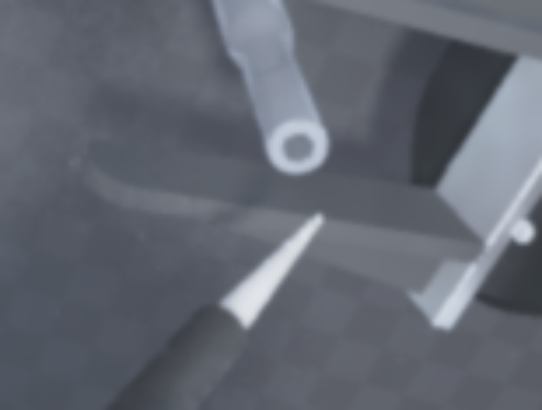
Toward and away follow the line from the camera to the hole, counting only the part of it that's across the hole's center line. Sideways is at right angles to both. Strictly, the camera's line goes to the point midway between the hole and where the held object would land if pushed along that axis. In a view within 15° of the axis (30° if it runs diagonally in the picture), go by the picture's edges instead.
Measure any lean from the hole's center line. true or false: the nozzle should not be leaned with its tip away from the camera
true
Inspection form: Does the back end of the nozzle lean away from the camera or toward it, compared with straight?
The back end leans 15° toward the camera.
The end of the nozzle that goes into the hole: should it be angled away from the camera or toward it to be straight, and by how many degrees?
Toward the camera, 15°
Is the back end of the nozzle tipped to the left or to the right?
left
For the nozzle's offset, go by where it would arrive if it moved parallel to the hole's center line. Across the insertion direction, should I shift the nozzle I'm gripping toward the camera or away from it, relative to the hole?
I should shift it toward the camera.
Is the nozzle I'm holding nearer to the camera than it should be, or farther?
It's farther than it should be.
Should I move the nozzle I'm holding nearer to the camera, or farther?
I should move it nearer.
